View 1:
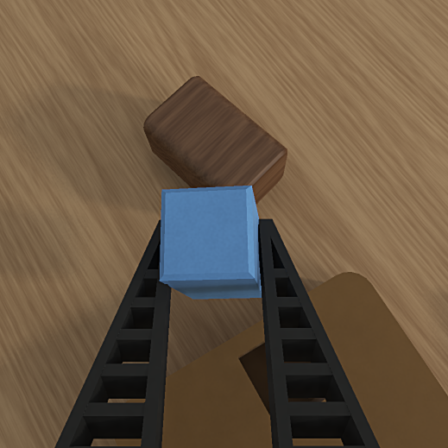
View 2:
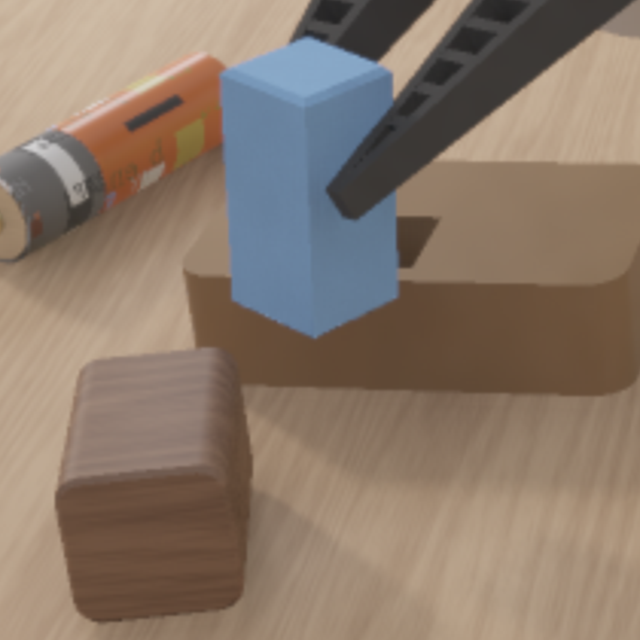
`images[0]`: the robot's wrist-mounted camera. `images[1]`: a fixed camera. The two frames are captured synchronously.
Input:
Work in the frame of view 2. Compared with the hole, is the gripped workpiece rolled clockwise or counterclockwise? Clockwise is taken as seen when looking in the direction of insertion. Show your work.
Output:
Across its tip, its midline runs from (277,322) to (352,286)
Matched to the hole, that would run from (300,327) to (330,280)
So it's rolled about 29° clockwise
=> clockwise
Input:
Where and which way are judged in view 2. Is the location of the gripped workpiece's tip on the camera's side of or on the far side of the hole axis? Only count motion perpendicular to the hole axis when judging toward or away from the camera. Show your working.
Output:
Tip at (315,303), hole at (372,241)
Gap along the axis ≈ 4.6 mm
Pushed straight in, it lands at (318,326)
Its miss has a component of 78.1 px towards the camera
Scale that way ≈ 2.38 px/mm
Offset = 78.1 / 2.38 = 32.8 mm
=> camera's side
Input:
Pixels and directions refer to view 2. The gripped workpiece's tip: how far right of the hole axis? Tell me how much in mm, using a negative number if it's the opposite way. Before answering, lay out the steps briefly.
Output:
Tip at (315,303), hole at (372,241)
Gap along the axis ≈ 4.6 mm
Pushed straight in, it lands at (318,326)
Its miss has a component of 64.0 px left
Scale that way ≈ 5.46 px/mm
Offset = 64.0 / 5.46 = 11.7 mm
=> -11.7
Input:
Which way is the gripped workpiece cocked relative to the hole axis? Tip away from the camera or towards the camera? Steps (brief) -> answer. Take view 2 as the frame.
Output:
Tip at (315,303)
30 mm back along its center line: (309,151)
If it were straight, that would be at (294,150)
The difference has a component of 2.1 px towards the camera
At about 2.28 px/mm, that's 2.1 / 2.28 = 0.9 mm
Its tail end leans asin(0.9 / 30) = 2° that way, so its tip points away from the camera
=> away
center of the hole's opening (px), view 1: (289,371)
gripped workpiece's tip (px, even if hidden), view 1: (227,263)
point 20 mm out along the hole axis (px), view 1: (296,370)
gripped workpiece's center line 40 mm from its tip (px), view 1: (209,236)
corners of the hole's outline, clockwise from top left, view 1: (237,356), (300,318), (343,387), (277,429)
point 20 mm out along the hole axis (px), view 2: (359,145)
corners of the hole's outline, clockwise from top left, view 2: (333,215), (442,217), (412,268), (299,265)
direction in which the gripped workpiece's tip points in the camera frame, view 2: [-0.03, 0.88, 0.47]
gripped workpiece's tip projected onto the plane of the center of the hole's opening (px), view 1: (228,266)
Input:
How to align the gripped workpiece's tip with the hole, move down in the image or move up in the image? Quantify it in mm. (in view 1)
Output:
down, 30.4 mm
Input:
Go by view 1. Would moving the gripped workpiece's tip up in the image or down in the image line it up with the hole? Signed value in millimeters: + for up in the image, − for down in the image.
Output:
-30.4
